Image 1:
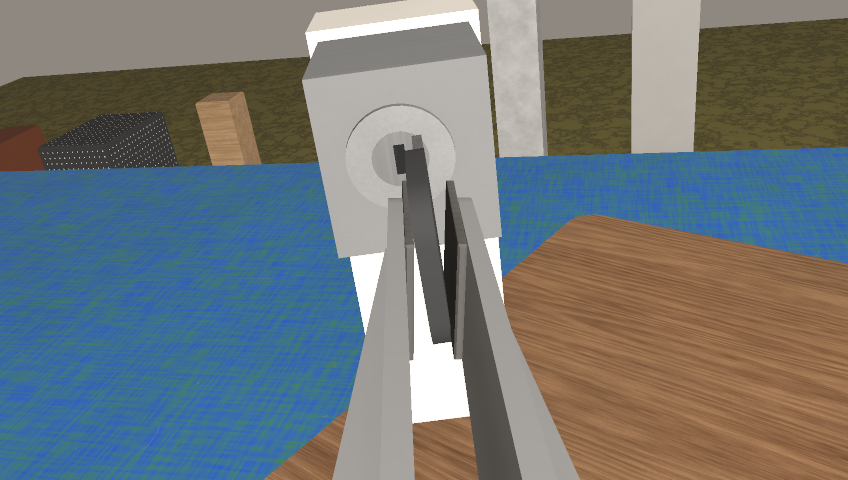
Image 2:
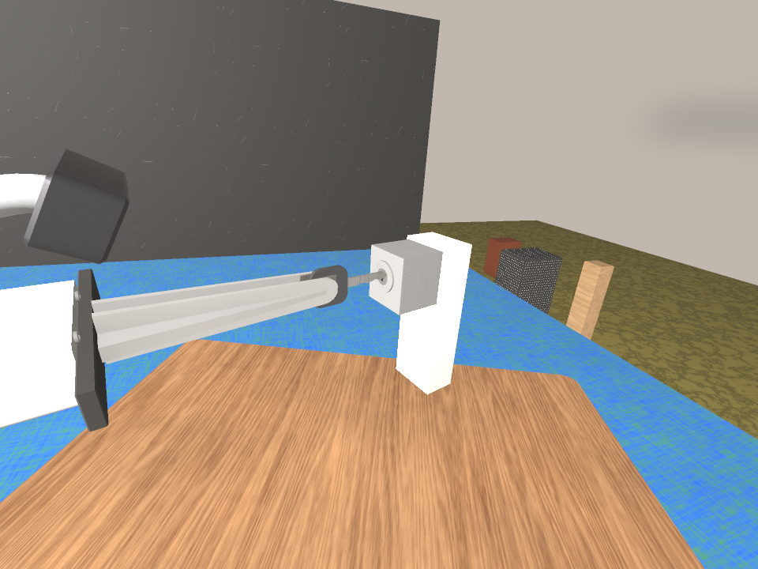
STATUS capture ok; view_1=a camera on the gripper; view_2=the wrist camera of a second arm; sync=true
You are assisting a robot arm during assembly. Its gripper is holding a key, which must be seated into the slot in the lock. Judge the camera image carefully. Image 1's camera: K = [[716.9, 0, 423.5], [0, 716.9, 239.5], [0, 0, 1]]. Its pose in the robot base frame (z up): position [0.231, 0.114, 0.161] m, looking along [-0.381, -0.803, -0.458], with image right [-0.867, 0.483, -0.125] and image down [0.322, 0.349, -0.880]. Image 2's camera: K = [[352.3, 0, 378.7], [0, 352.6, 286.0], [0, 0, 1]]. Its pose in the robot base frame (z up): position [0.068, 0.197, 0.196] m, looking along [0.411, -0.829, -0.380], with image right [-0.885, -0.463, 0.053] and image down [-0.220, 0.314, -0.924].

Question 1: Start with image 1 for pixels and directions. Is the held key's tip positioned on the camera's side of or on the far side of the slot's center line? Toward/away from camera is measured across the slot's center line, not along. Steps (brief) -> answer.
Image 1: tip at (418, 144), slot at (400, 159)
Image 2: tip at (385, 274), slot at (382, 276)
Let g be the gap along the axis, d the offset away from image 1's camera, and s the offset to the right in image 1
s ≈ 3.9 mm
In image 1 it looks -2.9 mm out along the axis: 0.35 g + 0.93 d - 0.03 s = -2.9
In image 2 it looks -2.7 mm out along the axis: 0.82 g + 0.28 d - 0.5 s = -2.7
Solving: g = 0.1 mm, d = -3.0 mm
Final answer: camera's side

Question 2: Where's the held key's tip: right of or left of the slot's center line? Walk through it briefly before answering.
Tip at (418, 144), slot at (400, 159)
Gap along the axis ≈ 0.1 mm
Pushed straight in, it lands at (418, 144)
Its miss has a component of 18.6 px right
Scale that way ≈ 4.71 px/mm
Offset = 18.6 / 4.71 = 3.9 mm
Final answer: right

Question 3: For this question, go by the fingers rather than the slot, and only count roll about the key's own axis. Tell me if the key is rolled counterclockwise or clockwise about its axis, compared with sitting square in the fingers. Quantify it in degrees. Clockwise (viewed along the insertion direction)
counterclockwise, 9°

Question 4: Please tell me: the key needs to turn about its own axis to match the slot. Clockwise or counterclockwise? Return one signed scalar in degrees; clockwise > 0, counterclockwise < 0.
+1
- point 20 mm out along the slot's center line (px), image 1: (402, 197)
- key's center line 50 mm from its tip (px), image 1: (430, 258)
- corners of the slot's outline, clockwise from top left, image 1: (392, 145), (403, 143), (408, 173), (397, 174)
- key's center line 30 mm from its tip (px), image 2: (349, 282)
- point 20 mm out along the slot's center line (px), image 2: (359, 281)
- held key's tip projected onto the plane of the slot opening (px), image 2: (385, 274)
